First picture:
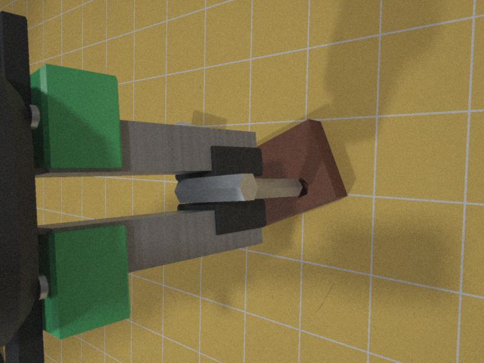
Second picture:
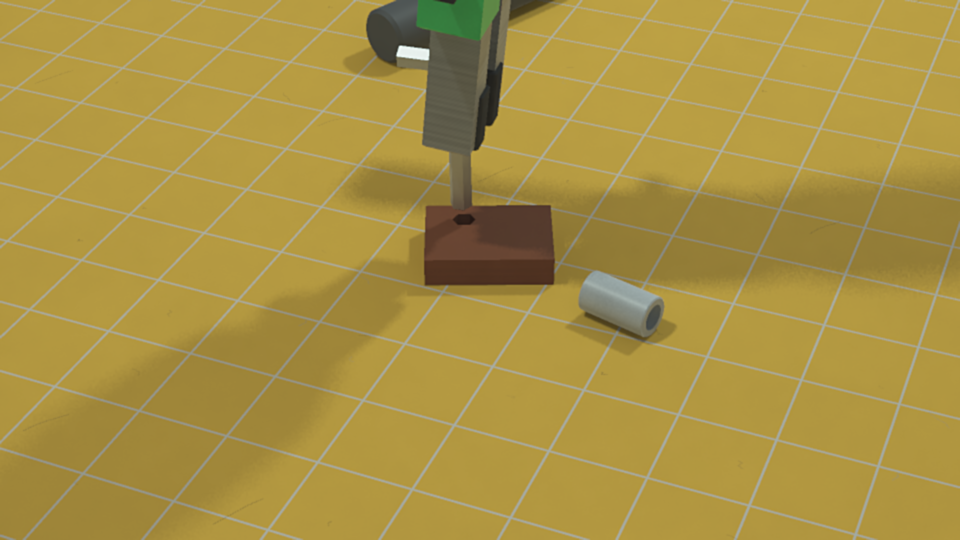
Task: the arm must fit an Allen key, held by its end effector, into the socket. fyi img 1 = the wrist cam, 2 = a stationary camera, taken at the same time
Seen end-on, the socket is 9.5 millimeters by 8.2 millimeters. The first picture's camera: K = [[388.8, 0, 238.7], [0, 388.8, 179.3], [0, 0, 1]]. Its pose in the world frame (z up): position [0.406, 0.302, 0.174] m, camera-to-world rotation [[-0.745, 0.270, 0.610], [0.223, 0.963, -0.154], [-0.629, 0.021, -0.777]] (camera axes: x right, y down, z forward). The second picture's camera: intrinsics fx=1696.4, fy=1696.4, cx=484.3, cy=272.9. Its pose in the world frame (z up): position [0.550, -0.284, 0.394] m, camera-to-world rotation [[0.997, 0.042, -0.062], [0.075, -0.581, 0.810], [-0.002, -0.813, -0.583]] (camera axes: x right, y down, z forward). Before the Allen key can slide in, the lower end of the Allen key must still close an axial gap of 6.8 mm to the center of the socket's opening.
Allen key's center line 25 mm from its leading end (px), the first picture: [263, 188]
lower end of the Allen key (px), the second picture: [461, 205]
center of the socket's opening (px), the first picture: [300, 187]
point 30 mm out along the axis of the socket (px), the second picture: [463, 156]

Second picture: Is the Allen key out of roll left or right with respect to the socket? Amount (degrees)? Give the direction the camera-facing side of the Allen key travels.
17 degrees left

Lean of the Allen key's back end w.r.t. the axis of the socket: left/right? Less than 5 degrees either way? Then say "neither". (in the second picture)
neither
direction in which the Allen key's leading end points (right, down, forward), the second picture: [0.02, 0.80, 0.60]
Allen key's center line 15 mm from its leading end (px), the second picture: [460, 173]
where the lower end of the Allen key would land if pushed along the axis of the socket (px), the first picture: [302, 187]
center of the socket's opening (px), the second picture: [464, 219]
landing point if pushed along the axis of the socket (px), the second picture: [461, 219]
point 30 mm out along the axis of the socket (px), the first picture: [263, 190]
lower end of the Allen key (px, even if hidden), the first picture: [294, 187]
